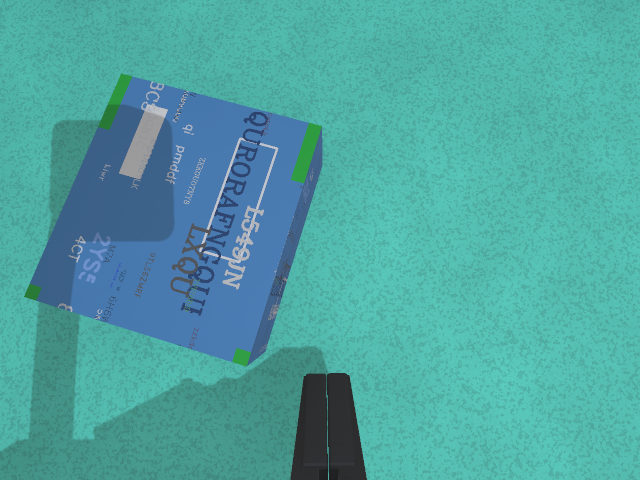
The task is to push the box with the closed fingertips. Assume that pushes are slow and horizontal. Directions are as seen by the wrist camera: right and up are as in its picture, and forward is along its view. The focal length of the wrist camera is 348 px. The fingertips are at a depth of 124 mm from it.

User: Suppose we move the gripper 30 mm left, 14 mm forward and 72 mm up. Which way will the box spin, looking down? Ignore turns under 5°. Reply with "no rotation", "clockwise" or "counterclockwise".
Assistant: counterclockwise

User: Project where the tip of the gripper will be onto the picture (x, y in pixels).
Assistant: (250, 191)

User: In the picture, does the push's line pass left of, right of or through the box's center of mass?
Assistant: Right of it
